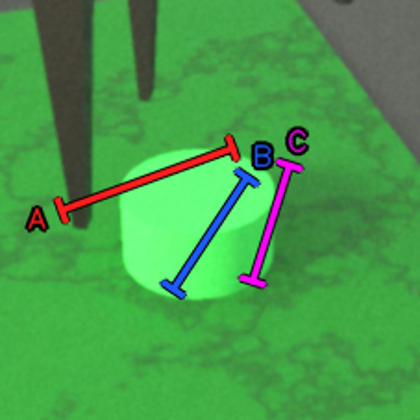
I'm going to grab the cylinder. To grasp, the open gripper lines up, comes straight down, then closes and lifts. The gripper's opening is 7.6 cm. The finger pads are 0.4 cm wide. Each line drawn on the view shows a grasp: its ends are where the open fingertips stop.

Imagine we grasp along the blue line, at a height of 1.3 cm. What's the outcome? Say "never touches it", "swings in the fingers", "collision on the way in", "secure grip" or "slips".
secure grip
